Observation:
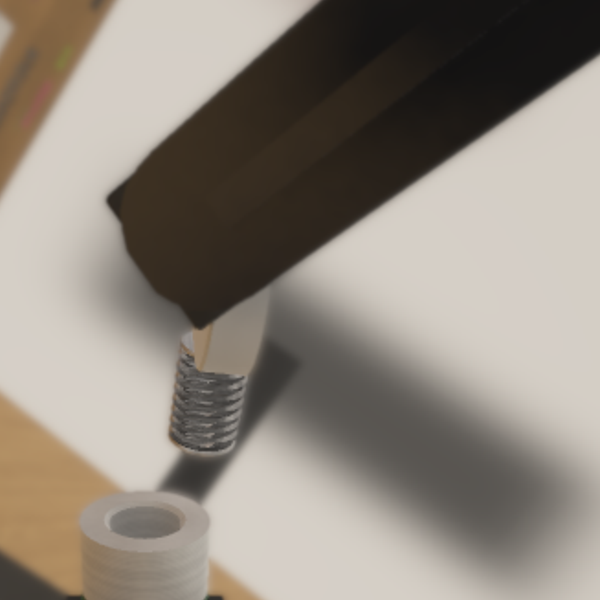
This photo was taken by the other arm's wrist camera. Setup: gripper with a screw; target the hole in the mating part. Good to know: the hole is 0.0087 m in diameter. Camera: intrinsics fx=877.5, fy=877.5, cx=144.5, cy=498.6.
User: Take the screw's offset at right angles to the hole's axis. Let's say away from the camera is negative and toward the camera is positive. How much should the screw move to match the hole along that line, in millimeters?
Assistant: -2 mm
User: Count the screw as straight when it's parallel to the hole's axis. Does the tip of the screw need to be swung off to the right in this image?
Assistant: Yes.
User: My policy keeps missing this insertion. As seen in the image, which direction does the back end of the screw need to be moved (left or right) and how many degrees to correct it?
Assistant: Left, 6 degrees
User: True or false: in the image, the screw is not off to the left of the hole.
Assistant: True
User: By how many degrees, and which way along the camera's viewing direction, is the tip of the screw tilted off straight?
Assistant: 7° away from the camera
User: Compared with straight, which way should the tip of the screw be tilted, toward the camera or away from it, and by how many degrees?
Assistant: Toward the camera, 7°
